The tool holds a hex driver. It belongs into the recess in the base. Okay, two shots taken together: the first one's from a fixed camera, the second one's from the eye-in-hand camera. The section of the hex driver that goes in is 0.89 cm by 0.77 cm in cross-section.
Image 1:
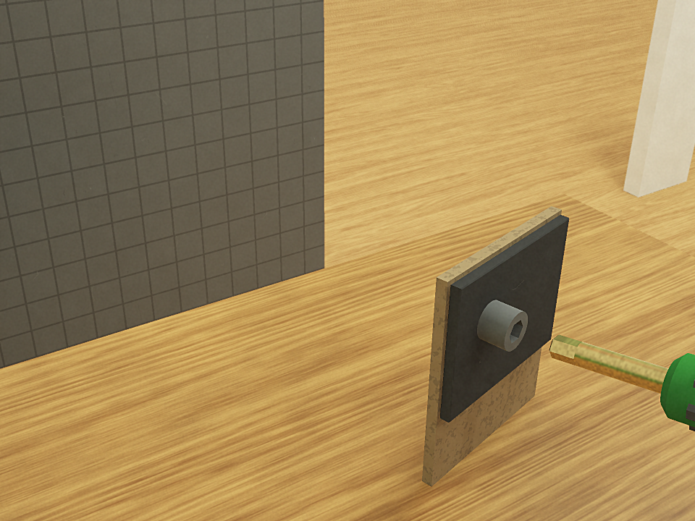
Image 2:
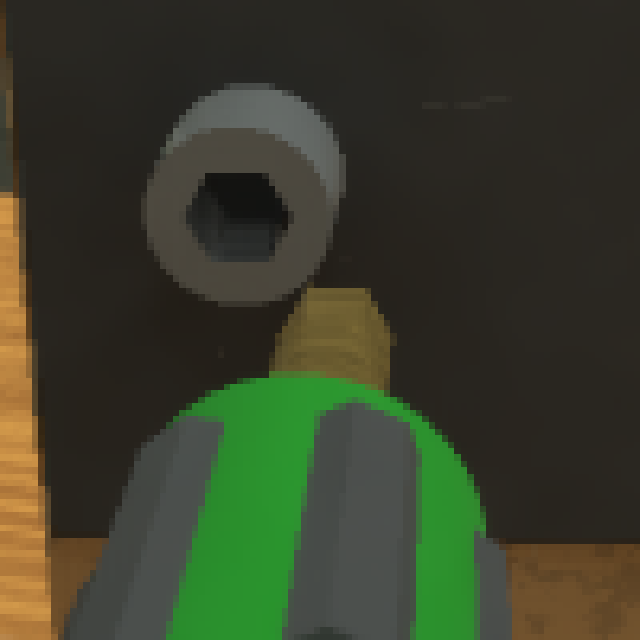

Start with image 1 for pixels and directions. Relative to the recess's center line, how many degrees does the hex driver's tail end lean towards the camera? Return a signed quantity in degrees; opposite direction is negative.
1
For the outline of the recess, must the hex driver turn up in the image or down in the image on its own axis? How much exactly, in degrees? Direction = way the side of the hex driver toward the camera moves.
2° down
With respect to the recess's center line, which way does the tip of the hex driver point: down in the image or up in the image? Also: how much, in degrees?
6° down
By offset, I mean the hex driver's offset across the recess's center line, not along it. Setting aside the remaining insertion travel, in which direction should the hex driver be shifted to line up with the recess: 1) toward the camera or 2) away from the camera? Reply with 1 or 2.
1
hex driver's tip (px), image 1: (554, 345)
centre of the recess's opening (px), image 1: (516, 331)
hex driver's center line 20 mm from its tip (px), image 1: (605, 362)
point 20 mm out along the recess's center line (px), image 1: (565, 353)
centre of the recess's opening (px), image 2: (238, 217)
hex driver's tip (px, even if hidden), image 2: (336, 332)
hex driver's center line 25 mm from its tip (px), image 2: (320, 436)
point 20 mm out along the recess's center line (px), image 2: (206, 307)
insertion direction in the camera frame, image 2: [0.04, -0.43, 0.90]
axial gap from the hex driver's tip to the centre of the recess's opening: 11 mm
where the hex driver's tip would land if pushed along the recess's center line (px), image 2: (347, 281)
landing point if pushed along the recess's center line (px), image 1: (527, 334)
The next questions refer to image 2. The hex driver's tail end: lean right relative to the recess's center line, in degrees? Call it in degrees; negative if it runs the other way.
1
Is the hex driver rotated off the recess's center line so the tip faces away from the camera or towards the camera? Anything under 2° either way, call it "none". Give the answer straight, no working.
away
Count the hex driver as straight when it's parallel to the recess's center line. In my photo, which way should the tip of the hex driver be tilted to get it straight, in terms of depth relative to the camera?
Toward the camera
